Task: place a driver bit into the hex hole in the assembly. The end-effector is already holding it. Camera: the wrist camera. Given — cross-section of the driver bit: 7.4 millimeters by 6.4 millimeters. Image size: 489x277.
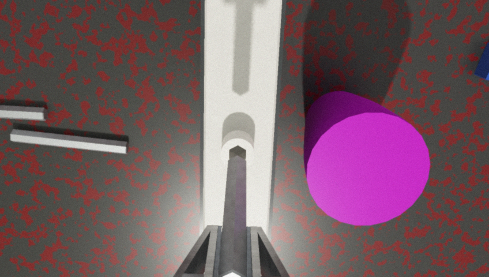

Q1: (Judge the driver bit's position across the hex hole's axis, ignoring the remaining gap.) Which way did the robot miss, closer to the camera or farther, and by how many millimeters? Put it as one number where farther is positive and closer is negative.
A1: -2.9 mm

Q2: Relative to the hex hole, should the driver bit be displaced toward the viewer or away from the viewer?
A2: Away from the viewer

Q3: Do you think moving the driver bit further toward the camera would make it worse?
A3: Yes

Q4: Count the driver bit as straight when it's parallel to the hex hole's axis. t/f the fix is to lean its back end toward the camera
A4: true

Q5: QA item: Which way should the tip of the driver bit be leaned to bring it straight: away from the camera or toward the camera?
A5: The tip should be leaned 2° away from the camera.
